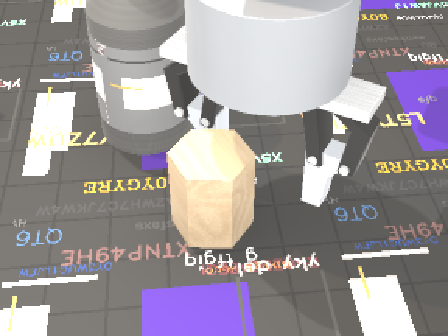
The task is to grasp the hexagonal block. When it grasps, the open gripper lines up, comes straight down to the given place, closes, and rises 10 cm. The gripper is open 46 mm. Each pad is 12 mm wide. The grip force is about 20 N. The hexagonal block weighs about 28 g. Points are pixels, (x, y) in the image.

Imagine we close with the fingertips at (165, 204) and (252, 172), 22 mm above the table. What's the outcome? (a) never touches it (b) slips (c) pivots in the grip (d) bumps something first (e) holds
e
